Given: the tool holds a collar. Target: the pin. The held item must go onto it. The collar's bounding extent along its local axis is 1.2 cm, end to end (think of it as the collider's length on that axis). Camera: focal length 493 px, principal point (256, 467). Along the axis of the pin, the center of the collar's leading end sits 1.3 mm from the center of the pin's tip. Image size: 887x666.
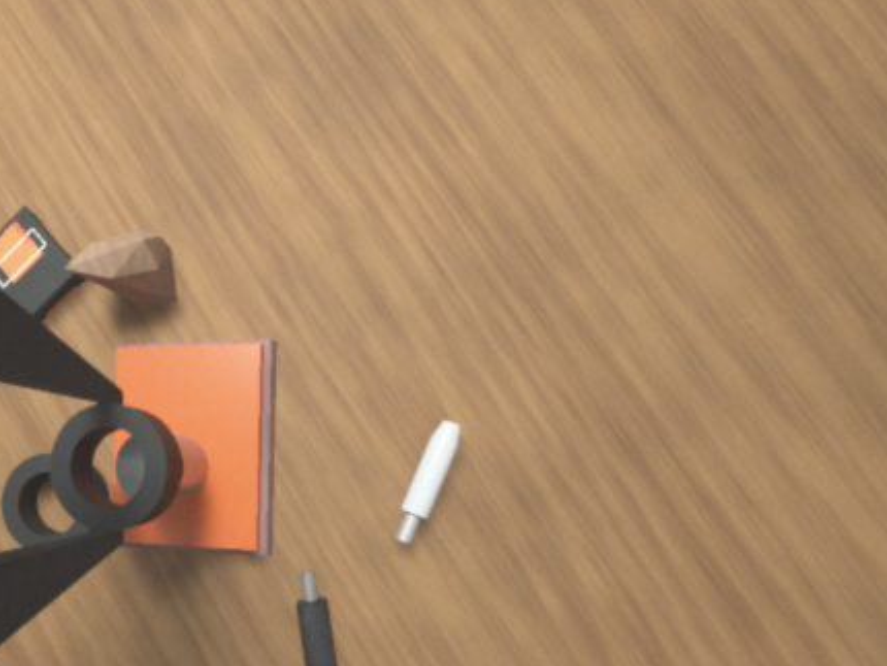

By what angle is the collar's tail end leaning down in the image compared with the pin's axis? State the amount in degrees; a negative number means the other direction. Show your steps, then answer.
Leading end at (126, 467)
10 mm back along its center line: (110, 467)
If it were straight, that would be at (110, 467)
The difference has a component of 0.0 px up in the image
At about 3.28 px/mm, that's 0.0 / 3.28 = 0.0 mm
Its tail end leans asin(0.0 / 10) = 0° that way
=> 0
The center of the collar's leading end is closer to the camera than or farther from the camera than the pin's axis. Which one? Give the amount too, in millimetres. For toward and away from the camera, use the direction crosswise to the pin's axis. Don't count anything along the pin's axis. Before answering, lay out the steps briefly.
Leading end at (126, 467), pin at (148, 467)
Gap along the axis ≈ 1.3 mm
Pushed straight on, it lands at (128, 467)
Its miss has a component of 20.1 px farther from the camera
Scale that way ≈ 2.82 px/mm
Offset = 20.1 / 2.82 = 7.1 mm
=> farther, 7.1 mm
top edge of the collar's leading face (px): (126, 407)
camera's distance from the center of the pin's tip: 16.3 cm
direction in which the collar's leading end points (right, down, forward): [0.23, 0.00, 0.97]
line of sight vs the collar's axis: 28 degrees
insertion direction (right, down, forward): [0.23, 0.00, 0.97]
